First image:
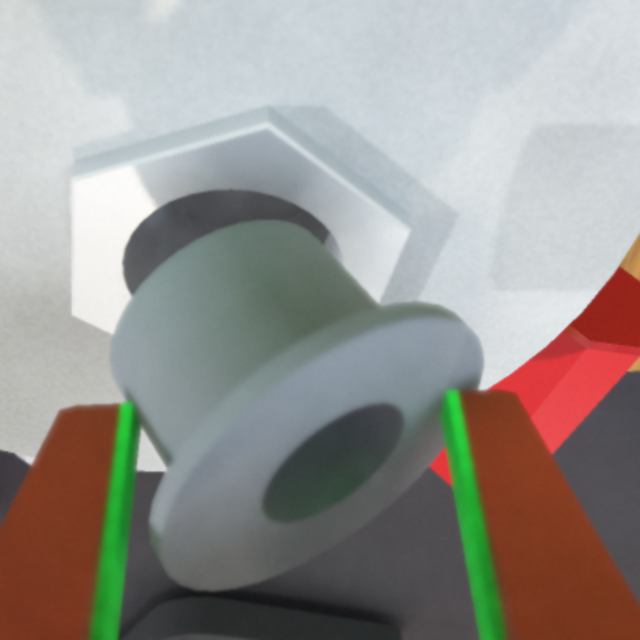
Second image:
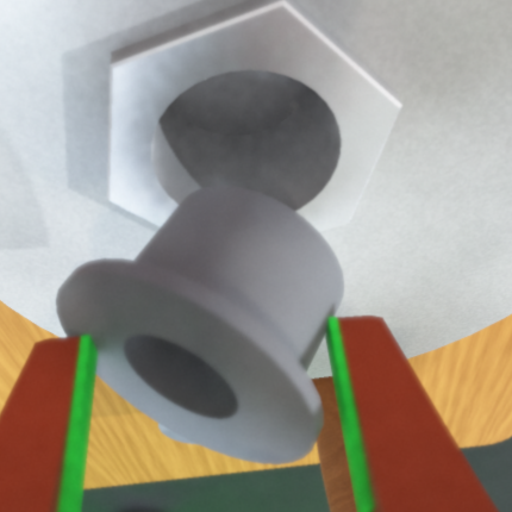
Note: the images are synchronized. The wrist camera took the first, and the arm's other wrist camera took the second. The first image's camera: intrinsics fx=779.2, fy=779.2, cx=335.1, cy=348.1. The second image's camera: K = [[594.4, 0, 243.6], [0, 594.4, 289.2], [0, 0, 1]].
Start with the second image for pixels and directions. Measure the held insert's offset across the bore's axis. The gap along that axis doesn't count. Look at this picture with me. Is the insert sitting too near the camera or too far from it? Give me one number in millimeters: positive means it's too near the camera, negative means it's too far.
-7.0 mm
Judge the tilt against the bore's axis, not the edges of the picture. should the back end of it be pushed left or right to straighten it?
right
